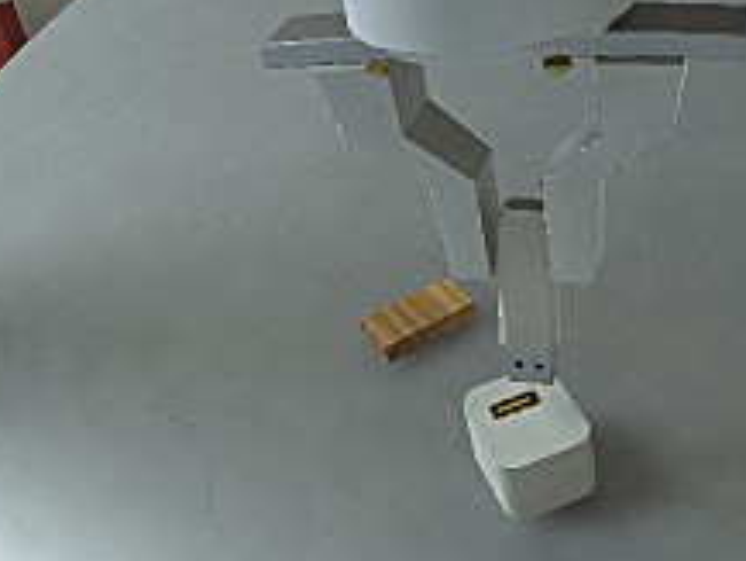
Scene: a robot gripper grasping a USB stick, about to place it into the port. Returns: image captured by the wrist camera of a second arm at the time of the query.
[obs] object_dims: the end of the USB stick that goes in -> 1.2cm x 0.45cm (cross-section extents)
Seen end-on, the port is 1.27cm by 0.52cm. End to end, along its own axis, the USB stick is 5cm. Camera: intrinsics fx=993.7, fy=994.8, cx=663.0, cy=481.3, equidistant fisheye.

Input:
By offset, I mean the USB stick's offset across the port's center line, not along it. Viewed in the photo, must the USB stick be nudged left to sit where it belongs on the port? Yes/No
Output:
Yes
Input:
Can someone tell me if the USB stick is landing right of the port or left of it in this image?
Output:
It's landing right of it.
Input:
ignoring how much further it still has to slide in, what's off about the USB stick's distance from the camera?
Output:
it's too close
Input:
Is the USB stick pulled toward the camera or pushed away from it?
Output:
pulled
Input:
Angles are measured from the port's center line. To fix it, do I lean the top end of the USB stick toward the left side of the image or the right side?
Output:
Left side
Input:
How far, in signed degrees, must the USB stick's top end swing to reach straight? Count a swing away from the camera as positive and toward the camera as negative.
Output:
-3.1°
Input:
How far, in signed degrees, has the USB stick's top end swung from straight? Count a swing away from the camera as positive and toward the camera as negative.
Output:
+3.1°
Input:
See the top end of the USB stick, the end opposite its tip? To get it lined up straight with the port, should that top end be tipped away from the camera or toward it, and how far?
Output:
Toward the camera, 3.1 degrees.
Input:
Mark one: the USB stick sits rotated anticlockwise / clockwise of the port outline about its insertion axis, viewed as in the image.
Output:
clockwise
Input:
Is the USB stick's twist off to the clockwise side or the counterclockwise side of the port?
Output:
clockwise
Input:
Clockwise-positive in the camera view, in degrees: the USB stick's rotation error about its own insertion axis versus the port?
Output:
35.0°
